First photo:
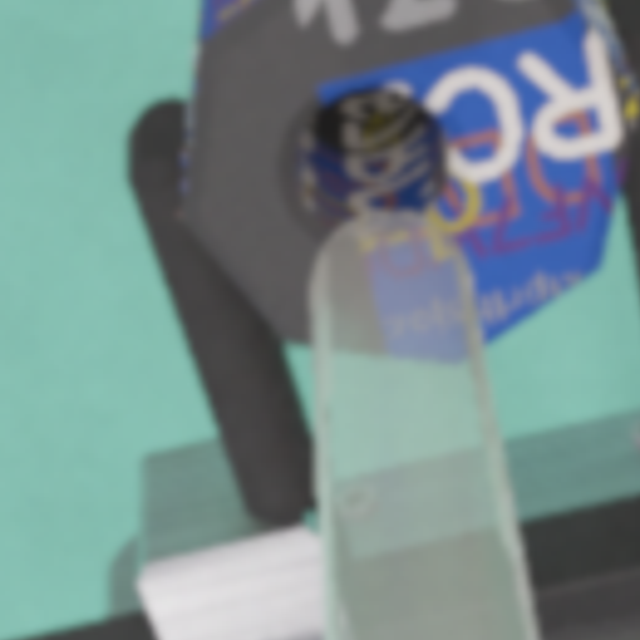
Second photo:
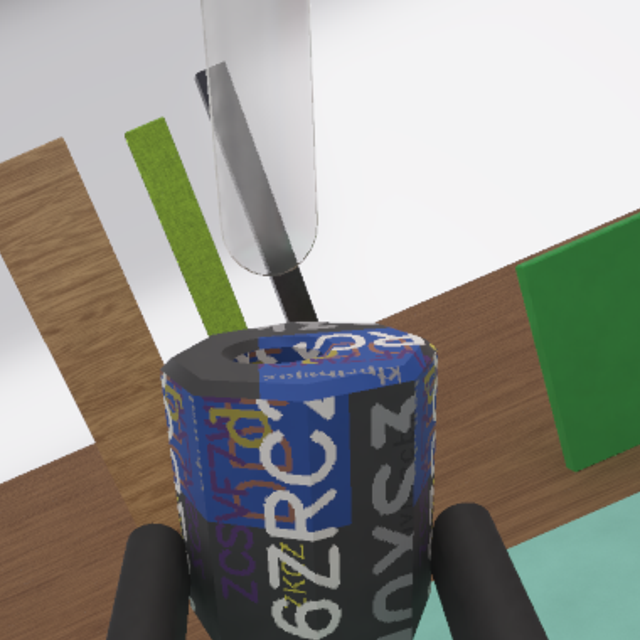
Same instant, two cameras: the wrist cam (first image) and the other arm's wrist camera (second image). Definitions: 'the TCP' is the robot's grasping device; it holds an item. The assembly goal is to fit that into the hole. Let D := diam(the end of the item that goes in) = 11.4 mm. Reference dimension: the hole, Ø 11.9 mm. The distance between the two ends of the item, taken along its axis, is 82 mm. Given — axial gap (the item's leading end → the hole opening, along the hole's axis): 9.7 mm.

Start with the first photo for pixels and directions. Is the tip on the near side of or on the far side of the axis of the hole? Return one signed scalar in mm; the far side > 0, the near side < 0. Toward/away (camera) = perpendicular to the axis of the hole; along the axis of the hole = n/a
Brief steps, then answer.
The first photo: tip at (388, 260), hole at (373, 169)
The second photo: tip at (272, 274), hole at (277, 348)
Let g be the gap along the axis, d the offset away from the first photo's camera, and s the offset to the right in the first photo
s ≈ 0.3 mm
In the first photo it looks 6.4 mm out along the axis: 0.37 g + 0.93 d = 6.4
In the second photo it looks 8.6 mm out along the axis: 0.97 g - 0.24 d - 0.03 s = 8.6
Solving: g = 9.6 mm, d = 3.1 mm
Final answer: 3.1

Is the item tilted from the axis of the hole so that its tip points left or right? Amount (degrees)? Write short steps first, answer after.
Tip at (388, 260)
30 mm back along its center line: (410, 461)
If it were straight, that would be at (410, 461)
The difference has a component of 0.0 px right
At about 16.37 px/mm, that's 0.0 / 16.37 = 0.0 mm
Its tail end leans asin(0.0 / 30) = 0° that way
Final answer: 0°
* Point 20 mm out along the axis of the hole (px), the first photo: (385, 281)
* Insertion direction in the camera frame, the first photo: [-0.02, -0.57, 0.82]
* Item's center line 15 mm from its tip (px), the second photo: (263, 134)
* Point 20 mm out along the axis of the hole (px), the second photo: (266, 179)
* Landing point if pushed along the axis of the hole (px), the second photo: (277, 355)
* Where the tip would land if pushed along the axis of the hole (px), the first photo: (382, 207)
